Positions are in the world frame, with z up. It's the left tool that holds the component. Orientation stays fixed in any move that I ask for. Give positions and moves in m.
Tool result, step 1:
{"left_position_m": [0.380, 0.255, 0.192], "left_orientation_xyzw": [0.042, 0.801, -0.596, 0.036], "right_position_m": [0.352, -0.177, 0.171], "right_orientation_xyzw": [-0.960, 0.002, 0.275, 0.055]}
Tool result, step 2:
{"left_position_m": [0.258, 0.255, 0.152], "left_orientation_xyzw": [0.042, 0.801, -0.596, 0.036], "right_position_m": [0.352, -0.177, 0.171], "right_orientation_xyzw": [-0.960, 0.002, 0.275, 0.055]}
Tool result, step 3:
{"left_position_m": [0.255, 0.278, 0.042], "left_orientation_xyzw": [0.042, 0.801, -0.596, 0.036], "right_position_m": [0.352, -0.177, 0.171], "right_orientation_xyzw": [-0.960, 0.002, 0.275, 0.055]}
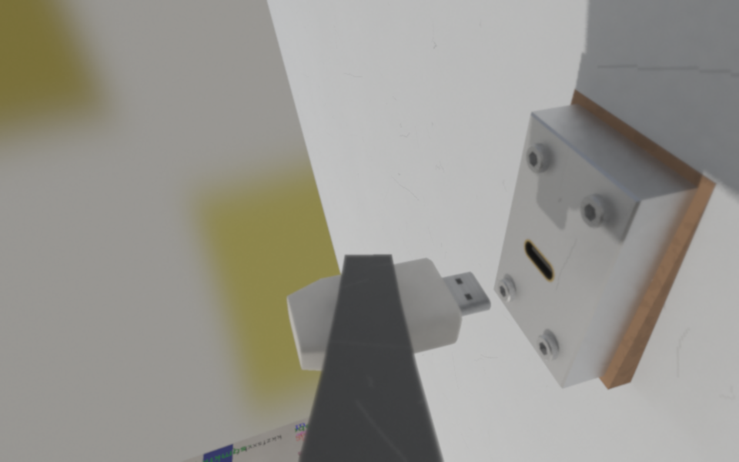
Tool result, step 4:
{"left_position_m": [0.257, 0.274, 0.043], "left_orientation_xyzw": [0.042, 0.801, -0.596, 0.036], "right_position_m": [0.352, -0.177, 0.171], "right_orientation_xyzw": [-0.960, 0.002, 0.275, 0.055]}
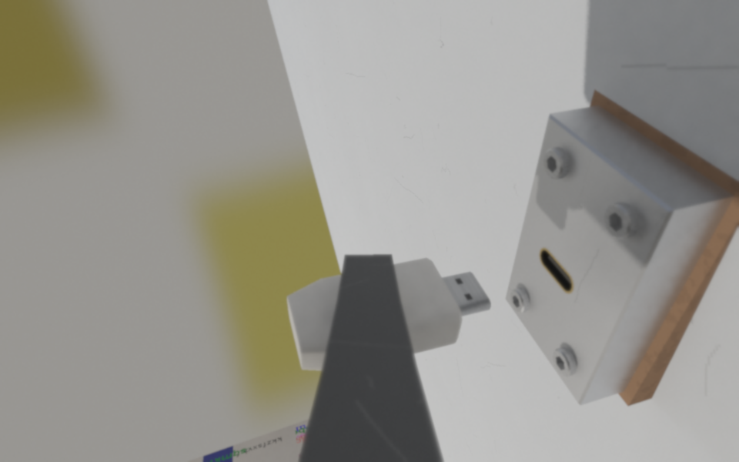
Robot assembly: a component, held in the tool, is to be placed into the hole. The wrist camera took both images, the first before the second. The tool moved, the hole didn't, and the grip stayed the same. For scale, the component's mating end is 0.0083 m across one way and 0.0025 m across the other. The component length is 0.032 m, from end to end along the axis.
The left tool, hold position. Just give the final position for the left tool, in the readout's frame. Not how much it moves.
[0.257, 0.274, 0.043]
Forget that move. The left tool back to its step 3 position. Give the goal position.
[0.255, 0.278, 0.042]
